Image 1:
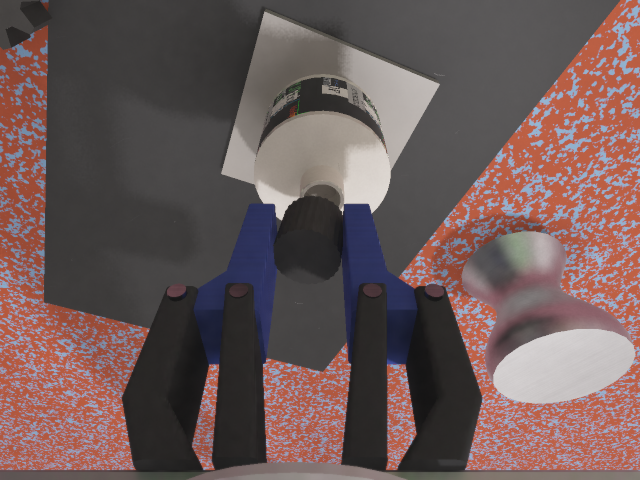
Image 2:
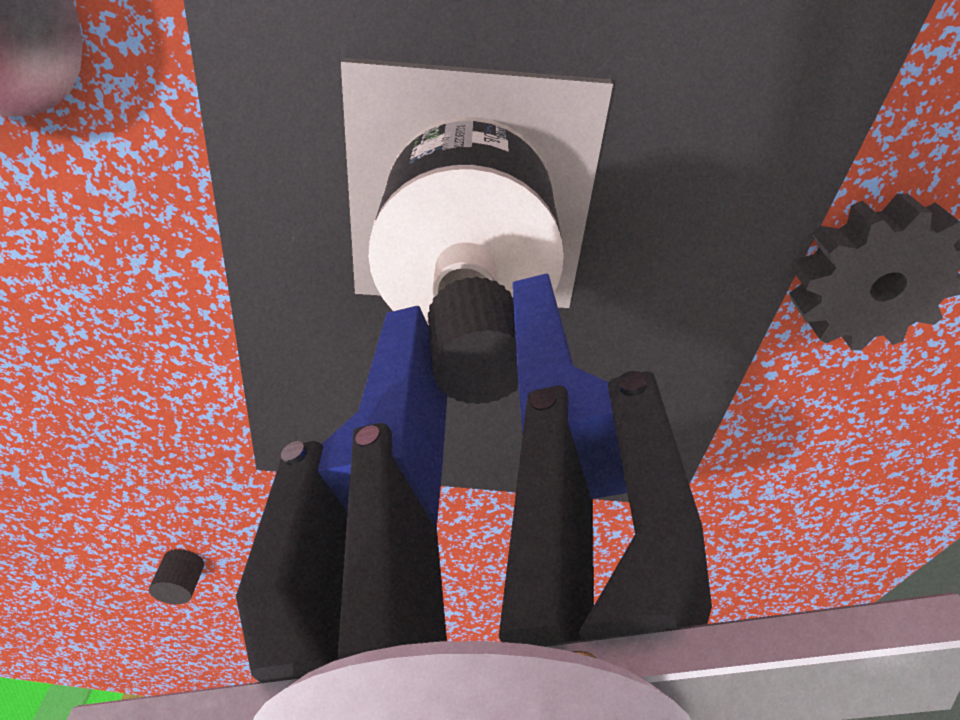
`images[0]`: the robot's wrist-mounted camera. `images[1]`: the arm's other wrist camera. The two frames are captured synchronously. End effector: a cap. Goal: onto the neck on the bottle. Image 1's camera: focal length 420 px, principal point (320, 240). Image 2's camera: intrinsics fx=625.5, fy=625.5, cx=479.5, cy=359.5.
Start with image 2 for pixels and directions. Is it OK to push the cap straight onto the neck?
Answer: No. Tilt the cap's rear end 7.7 degrees left and 2.2 degrees to the near side, pivoting on its leading end. Move the cap 2.2 mm left and 1.6 mm to the far side. Then guide it straight on.
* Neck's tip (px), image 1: (321, 200)
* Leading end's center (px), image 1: (314, 222)
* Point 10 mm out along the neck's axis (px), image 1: (321, 216)
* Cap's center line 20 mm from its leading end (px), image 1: (306, 257)
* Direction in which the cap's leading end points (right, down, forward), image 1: [0.12, -0.58, 0.80]
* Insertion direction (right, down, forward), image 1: [0.01, -0.65, 0.76]
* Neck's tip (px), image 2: (464, 291)
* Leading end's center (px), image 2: (472, 314)
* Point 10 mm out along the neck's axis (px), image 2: (463, 312)
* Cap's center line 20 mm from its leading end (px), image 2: (482, 368)
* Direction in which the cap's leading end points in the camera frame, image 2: [-0.12, -0.66, 0.74]
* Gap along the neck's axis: 12.8 mm
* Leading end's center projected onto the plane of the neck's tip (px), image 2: (473, 286)
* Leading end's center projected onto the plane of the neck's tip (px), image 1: (314, 201)
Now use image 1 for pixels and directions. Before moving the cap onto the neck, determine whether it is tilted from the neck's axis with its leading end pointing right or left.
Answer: Right
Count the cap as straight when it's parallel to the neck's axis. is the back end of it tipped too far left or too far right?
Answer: left
